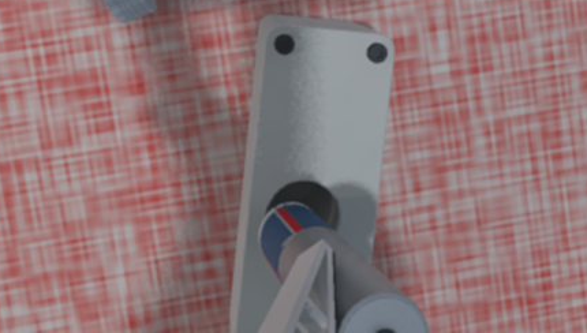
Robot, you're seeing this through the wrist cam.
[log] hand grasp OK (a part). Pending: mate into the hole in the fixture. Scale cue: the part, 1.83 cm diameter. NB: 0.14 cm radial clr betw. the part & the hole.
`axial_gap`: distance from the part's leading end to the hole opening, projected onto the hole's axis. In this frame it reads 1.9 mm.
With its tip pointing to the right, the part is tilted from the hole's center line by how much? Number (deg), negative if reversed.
-11
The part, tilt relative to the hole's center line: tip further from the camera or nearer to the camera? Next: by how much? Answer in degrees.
5 deg further
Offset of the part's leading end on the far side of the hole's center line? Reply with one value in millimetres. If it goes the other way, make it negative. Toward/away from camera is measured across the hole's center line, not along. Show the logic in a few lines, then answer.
Tip at [289, 234], hole at [303, 217]
Gap along the axis ≈ 1.9 mm
Pushed straight in, it lands at [288, 231]
Its miss has a component of 9.8 px further from the camera
Scale that way ≈ 3.35 px/mm
Offset = 9.8 / 3.35 = 2.9 mm
So: 2.9
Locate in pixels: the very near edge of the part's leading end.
[280, 203]
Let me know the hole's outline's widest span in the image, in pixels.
73
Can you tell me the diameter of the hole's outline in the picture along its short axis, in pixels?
70
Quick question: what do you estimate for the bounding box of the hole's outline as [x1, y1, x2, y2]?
[267, 181, 339, 252]
